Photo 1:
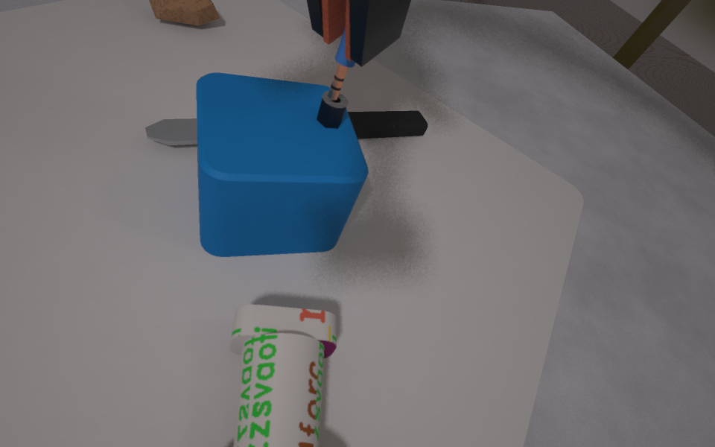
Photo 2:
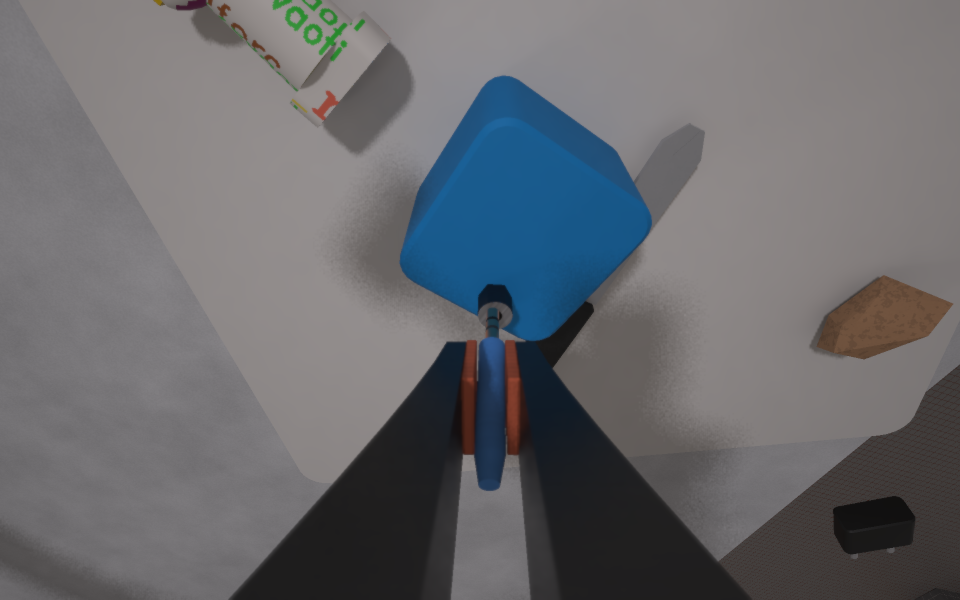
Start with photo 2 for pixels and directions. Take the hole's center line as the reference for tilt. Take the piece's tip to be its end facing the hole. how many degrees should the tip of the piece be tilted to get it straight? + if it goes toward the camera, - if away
-4°
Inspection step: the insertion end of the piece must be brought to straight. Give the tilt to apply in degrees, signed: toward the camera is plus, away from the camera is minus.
-4°
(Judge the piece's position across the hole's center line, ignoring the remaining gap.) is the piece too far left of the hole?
yes
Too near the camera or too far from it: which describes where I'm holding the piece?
Too near the camera.
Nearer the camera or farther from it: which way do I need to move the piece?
Farther from it.
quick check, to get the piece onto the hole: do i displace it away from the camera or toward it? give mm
away from the camera, 3 mm
